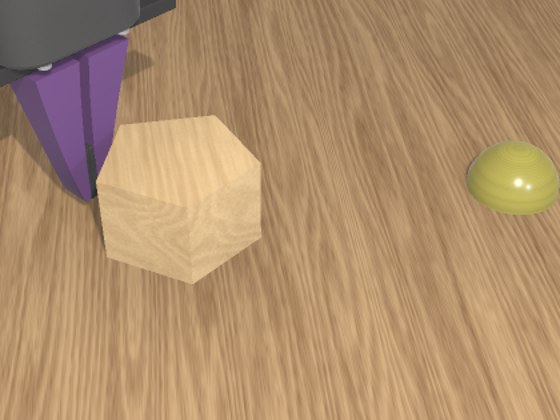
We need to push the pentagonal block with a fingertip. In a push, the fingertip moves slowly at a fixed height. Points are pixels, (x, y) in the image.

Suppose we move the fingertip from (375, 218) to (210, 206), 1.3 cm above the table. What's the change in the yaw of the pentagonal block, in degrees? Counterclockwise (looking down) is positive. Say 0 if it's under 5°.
0

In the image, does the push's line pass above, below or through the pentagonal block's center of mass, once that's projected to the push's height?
Through it
